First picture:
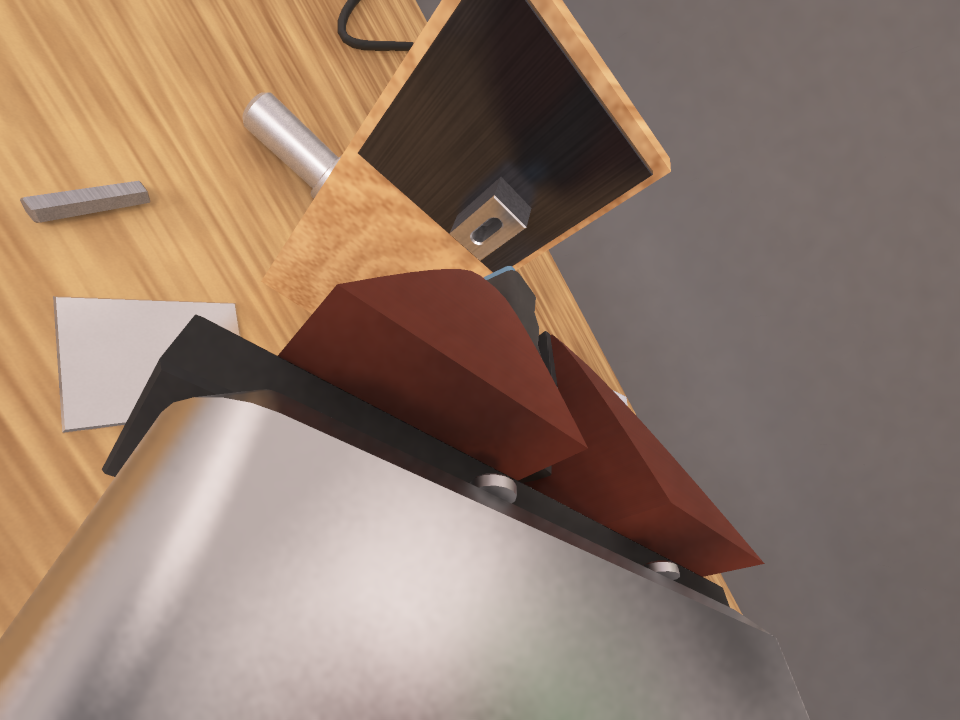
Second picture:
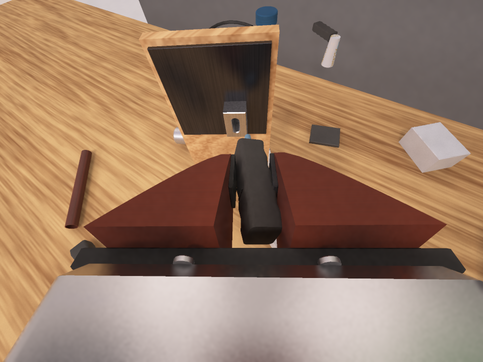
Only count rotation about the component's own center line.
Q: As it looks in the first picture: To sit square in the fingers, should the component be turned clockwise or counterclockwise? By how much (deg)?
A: Counterclockwise, 15 degrees
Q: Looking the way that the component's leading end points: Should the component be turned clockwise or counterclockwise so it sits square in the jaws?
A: Counterclockwise
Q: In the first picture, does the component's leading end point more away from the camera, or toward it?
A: Away
